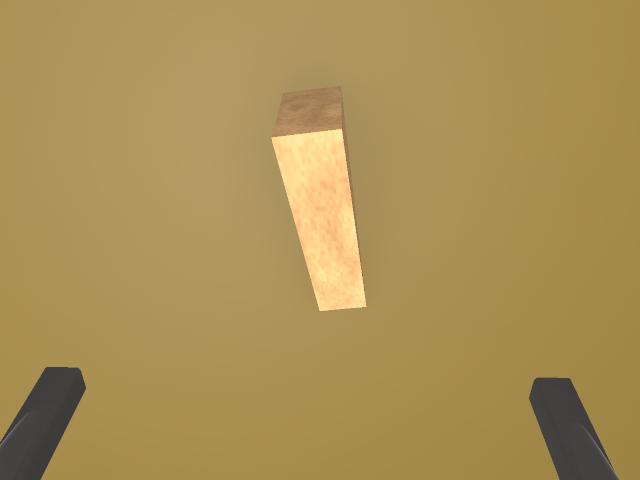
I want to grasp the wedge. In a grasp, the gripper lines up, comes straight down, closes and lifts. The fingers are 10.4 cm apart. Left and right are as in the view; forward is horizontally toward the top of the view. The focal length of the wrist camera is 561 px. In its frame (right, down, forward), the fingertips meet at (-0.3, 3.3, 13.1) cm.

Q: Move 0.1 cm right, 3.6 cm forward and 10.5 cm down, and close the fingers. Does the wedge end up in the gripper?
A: No.

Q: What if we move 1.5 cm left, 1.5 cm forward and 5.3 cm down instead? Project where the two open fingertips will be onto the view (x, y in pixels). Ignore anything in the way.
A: (90, 210) and (437, 216)

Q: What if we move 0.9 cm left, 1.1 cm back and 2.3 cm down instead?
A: (93, 346) and (467, 353)
